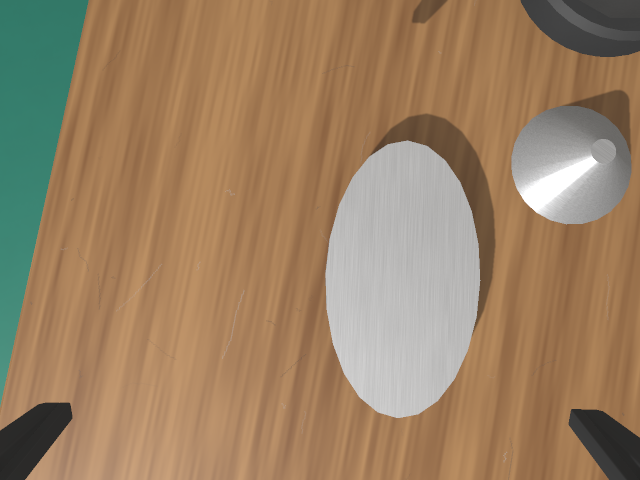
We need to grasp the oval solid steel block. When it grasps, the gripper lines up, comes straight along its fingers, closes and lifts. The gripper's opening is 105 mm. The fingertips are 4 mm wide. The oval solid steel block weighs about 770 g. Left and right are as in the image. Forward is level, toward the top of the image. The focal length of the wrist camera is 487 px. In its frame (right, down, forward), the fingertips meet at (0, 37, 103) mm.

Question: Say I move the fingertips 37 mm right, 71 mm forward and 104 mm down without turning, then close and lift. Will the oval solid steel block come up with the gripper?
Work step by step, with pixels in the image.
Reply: Open fingertips: (285, 172) and (527, 175)
Their height above the table: 23 mm
Way in: clear.
Between the pads: nothing. They close 8 mm short of it.
Answer: No
